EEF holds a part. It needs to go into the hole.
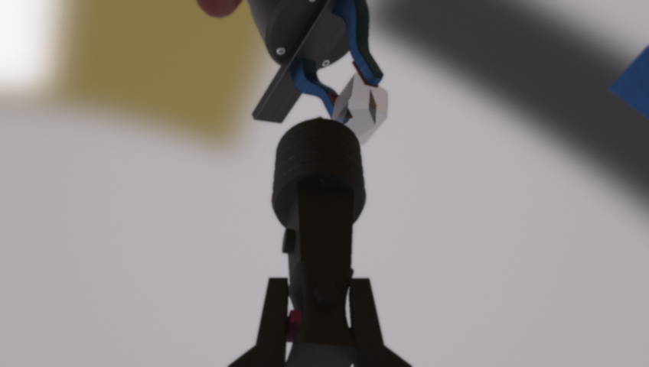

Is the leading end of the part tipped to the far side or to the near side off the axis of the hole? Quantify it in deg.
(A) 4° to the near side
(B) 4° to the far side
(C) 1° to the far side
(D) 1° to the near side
A
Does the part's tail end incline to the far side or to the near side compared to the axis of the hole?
Far side
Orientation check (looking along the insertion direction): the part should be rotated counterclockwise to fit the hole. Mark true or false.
False
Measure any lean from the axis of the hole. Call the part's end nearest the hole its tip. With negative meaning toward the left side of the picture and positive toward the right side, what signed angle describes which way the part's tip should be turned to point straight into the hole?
+8°
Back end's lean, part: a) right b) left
a
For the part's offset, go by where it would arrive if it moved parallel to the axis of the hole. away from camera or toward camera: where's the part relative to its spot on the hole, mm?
toward camera, 1.0 mm
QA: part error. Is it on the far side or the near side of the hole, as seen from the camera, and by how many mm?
Near side, 1.0 mm
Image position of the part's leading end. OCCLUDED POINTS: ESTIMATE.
[317, 127]
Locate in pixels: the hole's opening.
[358, 121]
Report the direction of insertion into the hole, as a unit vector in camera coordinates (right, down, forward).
[0.12, -0.64, 0.76]
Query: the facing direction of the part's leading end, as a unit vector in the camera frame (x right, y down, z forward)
[-0.01, -0.71, 0.71]
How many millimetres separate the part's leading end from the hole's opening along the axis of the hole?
11.8 mm
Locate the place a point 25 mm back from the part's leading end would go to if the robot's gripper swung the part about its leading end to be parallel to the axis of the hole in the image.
[309, 161]
